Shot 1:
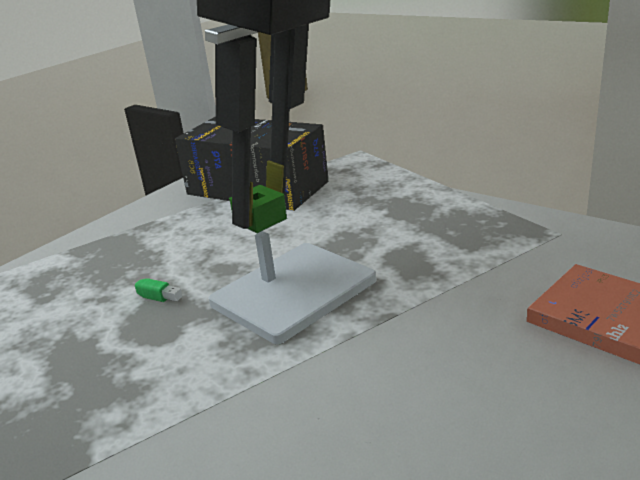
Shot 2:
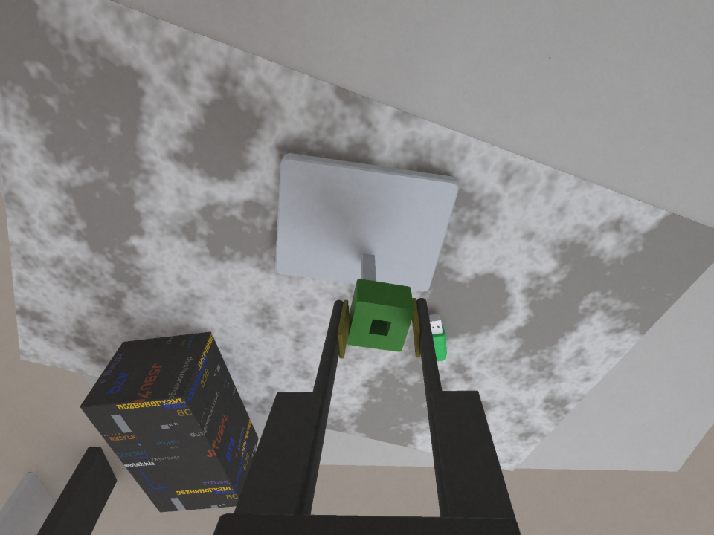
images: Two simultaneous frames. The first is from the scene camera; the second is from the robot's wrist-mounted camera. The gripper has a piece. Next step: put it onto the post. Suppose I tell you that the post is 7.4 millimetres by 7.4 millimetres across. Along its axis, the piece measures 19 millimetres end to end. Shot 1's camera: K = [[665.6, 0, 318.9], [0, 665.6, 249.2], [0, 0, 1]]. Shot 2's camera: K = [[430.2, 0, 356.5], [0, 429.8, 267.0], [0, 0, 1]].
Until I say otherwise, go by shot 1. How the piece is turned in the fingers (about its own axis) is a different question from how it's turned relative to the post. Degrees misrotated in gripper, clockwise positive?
+15°
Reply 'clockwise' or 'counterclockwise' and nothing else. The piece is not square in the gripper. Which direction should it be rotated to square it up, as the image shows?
counterclockwise
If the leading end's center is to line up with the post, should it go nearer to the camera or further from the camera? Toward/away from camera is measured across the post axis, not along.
further
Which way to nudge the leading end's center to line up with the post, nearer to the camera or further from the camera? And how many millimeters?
further, 7.0 mm
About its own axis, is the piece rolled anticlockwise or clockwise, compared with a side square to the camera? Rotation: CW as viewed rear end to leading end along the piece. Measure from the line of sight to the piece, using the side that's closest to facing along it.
anticlockwise
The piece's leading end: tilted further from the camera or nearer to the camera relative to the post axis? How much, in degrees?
0°
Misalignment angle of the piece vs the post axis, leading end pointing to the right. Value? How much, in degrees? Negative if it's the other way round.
0
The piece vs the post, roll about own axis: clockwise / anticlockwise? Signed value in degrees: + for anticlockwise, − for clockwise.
-2
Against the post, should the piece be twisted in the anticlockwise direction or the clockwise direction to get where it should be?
anticlockwise
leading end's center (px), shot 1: x=260, y=220
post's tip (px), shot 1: x=261, y=234
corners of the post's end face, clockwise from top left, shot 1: x=254, y=235, x=262, y=230, x=269, y=233, x=261, y=237
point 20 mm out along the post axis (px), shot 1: x=257, y=209
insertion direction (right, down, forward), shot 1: [0.10, 0.87, 0.49]
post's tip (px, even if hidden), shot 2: x=368, y=295
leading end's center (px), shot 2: x=378, y=303
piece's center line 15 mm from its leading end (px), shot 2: x=379, y=322
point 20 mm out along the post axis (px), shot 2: x=369, y=319
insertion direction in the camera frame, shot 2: [0.00, -0.54, 0.84]
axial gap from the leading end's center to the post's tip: 14.1 mm
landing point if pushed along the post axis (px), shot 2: x=377, y=287
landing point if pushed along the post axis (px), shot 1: x=263, y=238
